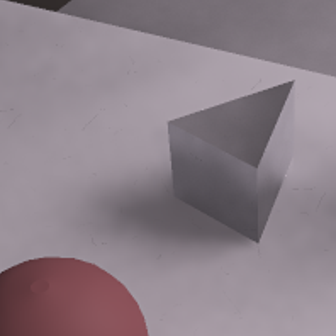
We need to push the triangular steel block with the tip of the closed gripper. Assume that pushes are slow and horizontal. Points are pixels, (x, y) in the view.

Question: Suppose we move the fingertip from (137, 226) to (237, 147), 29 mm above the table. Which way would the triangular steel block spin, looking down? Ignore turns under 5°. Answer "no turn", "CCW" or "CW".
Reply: no turn
